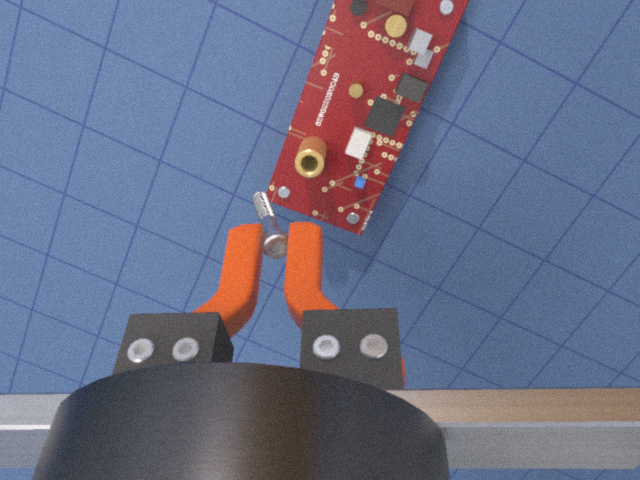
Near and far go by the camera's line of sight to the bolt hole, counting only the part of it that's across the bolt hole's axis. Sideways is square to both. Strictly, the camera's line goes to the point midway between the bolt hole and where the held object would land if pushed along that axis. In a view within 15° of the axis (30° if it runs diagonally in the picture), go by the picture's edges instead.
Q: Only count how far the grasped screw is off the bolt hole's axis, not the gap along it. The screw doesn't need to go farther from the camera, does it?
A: No, it doesn't.

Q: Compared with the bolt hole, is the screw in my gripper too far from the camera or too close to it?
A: It's too far from the camera.

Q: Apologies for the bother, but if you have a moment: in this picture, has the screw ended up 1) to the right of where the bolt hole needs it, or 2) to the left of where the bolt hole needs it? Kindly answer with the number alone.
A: 2

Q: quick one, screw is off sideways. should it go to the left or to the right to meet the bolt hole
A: to the right

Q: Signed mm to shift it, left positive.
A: -9.3 mm

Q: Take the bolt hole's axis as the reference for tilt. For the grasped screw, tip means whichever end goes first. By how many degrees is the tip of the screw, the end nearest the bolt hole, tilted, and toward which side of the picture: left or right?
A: 19° to the left
